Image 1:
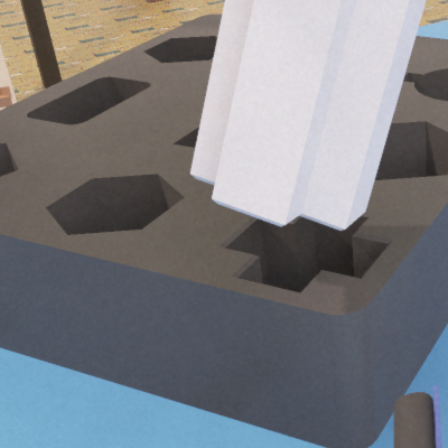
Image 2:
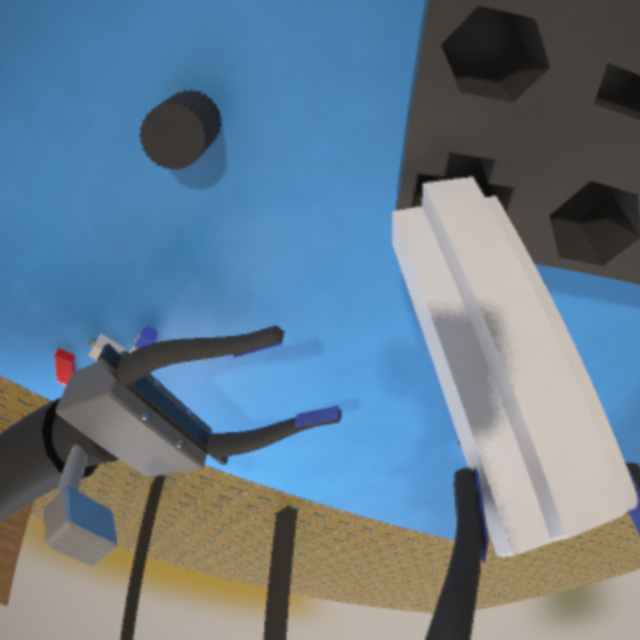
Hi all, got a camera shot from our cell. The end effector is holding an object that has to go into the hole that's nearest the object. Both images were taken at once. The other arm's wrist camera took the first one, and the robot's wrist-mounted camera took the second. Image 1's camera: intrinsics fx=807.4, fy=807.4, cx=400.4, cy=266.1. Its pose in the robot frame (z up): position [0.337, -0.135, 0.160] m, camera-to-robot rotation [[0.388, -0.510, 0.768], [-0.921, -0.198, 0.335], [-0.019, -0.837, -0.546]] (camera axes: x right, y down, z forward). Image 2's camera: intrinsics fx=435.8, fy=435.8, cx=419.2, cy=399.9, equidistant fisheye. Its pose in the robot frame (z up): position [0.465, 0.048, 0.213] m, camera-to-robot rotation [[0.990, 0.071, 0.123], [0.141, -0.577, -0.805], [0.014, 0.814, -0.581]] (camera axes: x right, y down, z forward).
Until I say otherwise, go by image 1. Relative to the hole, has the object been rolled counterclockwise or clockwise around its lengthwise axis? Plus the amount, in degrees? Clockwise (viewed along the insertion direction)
counterclockwise, 8 deg
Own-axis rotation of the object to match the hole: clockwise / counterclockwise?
clockwise
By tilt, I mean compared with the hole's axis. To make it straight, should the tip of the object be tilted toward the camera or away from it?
The tip should be tilted 9° away from the camera.
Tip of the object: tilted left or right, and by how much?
Left by 19°
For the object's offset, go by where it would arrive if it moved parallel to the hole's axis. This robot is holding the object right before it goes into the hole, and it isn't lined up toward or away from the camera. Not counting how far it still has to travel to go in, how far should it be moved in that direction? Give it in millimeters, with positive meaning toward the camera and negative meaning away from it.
-8 mm
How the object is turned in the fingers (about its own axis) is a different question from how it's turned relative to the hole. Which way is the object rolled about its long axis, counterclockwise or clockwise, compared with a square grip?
clockwise
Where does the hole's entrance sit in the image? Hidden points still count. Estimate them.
(306, 243)
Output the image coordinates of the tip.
(279, 197)
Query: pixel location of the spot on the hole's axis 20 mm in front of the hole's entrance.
(299, 176)
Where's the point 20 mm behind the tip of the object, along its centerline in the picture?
(298, 120)
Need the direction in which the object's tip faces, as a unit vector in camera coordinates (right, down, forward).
[-0.28, 0.89, 0.35]
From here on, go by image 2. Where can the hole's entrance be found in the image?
(462, 200)
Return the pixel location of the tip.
(442, 218)
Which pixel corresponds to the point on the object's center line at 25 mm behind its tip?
(464, 265)
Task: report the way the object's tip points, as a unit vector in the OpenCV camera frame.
[-0.28, -0.89, 0.35]
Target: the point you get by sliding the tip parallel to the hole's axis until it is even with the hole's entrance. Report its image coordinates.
(440, 195)
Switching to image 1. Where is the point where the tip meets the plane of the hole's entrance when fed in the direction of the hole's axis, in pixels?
(286, 260)
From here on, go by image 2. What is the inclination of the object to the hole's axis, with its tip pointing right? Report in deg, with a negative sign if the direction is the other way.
-13
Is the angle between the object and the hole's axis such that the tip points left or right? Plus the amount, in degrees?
left, 13 deg
